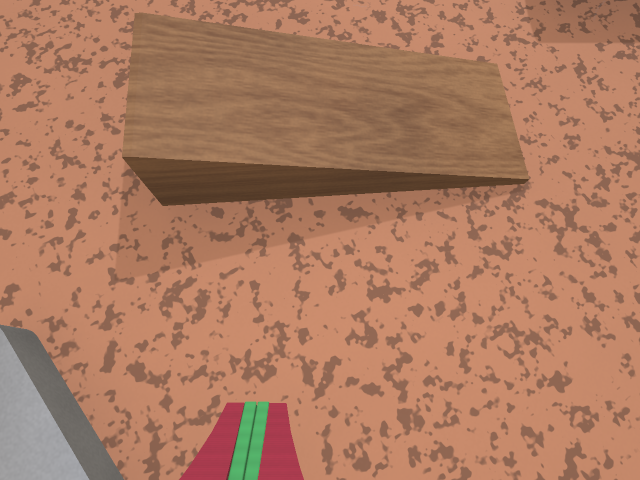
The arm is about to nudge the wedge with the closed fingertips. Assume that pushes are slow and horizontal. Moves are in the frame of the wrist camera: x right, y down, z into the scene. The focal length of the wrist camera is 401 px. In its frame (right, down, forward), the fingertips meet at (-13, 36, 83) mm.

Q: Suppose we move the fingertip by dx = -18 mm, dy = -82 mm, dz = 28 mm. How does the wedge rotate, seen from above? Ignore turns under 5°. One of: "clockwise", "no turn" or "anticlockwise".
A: clockwise

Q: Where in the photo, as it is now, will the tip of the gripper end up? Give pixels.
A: (207, 75)

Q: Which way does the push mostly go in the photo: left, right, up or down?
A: up

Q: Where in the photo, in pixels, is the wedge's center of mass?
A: (294, 117)

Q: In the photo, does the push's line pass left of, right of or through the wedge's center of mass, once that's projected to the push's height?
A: Left of it
